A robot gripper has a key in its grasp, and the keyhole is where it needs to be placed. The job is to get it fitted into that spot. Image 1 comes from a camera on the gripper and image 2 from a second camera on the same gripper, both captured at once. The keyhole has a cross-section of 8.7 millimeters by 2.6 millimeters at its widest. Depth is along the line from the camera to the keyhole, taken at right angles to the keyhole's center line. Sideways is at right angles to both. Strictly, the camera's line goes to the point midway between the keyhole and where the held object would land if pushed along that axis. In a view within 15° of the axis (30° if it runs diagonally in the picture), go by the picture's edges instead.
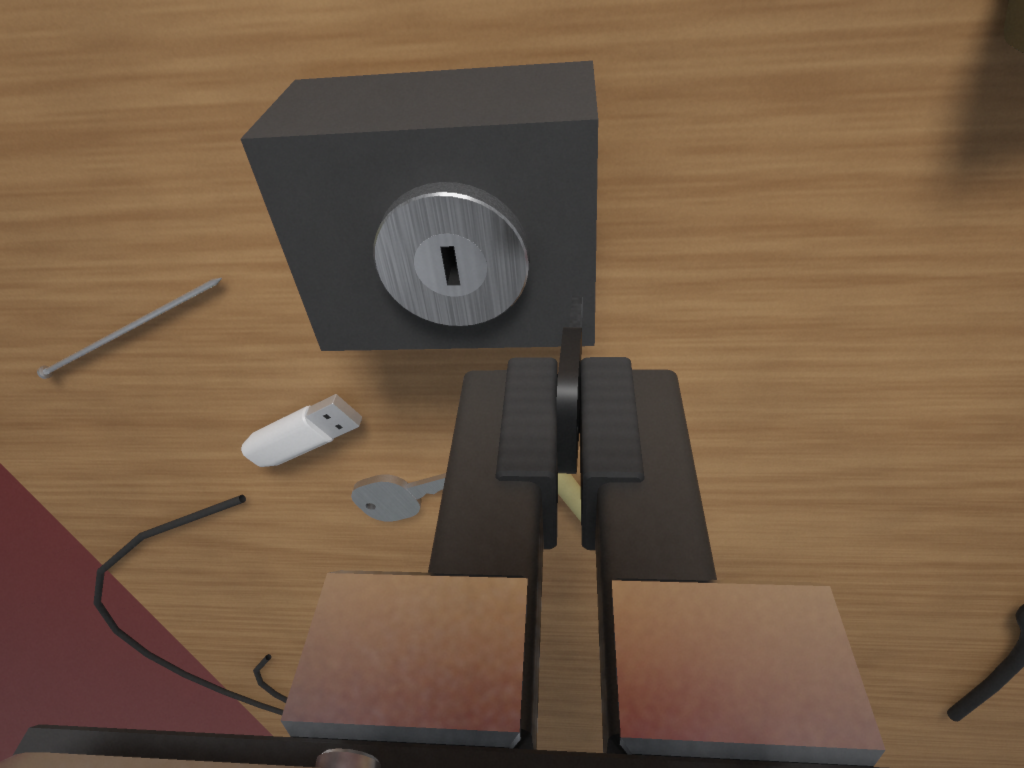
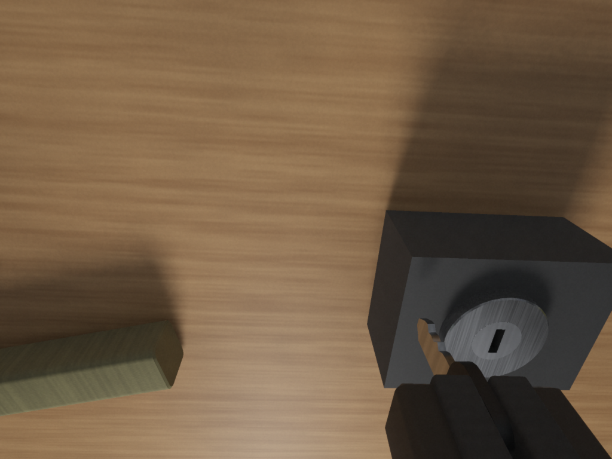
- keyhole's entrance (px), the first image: [450, 266]
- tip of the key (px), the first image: [577, 304]
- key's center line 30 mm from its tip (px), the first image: [569, 409]
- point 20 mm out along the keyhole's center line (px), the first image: [434, 333]
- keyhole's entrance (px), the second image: [496, 341]
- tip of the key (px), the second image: [421, 321]
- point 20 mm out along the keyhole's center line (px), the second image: [538, 402]
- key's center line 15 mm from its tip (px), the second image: [444, 368]
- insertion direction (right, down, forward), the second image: [-0.03, -0.45, 0.89]
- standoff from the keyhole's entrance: 2 mm
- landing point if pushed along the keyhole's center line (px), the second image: [419, 316]
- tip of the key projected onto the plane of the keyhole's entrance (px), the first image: [577, 298]
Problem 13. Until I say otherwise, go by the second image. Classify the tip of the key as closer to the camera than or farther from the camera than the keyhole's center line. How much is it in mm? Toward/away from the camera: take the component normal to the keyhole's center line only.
closer, 21 mm
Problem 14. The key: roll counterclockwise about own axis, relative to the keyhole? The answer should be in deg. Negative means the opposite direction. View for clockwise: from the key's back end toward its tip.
-1
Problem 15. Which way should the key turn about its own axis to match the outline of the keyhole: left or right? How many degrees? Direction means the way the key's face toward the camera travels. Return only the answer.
left, 1 degree
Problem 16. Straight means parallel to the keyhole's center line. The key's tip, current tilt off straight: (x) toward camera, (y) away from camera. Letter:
x
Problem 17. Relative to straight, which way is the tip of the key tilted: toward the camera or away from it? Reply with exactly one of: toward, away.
toward
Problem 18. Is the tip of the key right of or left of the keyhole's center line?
left
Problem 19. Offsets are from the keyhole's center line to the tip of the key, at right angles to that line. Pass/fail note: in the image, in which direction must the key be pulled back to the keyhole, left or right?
Right
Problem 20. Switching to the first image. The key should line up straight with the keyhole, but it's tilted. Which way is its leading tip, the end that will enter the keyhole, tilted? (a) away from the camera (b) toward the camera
a
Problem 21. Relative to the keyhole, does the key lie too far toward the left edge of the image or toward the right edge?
It lies too far toward the right edge.
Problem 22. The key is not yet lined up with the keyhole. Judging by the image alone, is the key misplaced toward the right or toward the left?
Toward the right
